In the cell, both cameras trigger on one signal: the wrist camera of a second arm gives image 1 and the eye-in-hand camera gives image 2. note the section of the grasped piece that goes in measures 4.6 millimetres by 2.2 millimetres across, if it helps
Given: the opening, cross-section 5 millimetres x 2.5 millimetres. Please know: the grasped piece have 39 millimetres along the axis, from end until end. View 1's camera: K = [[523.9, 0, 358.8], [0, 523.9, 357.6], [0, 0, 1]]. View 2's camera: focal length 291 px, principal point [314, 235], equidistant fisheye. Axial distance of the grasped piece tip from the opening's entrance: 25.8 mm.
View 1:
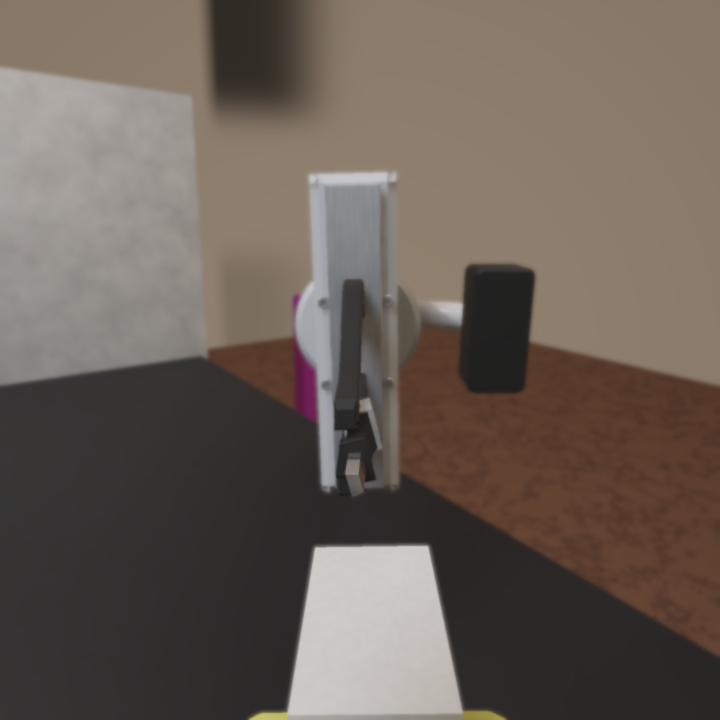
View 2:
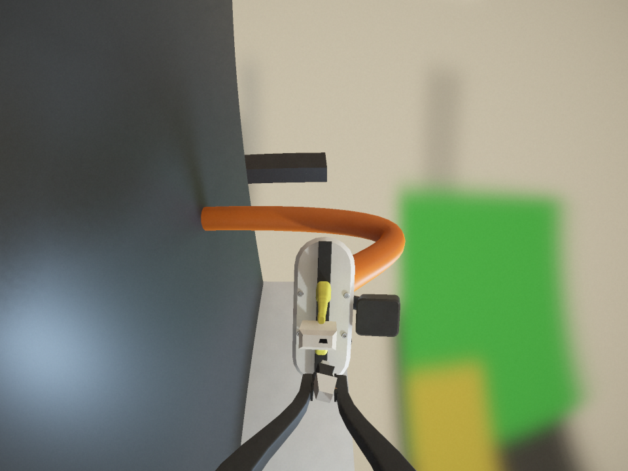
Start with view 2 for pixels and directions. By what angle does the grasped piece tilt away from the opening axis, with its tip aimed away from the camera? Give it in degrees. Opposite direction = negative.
2

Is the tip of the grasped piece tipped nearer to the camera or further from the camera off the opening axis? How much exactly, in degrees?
further, 2 degrees

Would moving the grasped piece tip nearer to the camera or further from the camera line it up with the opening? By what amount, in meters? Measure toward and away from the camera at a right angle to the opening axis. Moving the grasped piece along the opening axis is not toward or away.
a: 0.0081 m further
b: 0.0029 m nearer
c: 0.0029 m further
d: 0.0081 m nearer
b

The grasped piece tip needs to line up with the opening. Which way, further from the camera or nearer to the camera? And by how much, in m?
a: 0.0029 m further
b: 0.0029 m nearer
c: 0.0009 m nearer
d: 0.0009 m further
b

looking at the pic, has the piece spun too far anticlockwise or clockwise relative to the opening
clockwise

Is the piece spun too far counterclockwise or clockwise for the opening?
Clockwise

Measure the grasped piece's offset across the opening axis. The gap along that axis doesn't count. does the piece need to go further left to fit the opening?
yes

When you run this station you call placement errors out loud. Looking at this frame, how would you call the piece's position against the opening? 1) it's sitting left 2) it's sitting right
2

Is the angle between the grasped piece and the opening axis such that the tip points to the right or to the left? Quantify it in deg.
left, 1 degree
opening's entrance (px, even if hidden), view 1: [375, 593]
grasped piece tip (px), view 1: [354, 484]
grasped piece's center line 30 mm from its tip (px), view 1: [362, 423]
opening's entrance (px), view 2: [323, 341]
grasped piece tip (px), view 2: [325, 362]
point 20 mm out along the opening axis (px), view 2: [322, 353]
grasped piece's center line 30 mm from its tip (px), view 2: [324, 387]
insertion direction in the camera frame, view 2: [0.05, 0.03, 1.00]
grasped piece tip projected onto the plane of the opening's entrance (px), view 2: [326, 345]
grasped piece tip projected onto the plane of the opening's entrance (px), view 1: [350, 581]
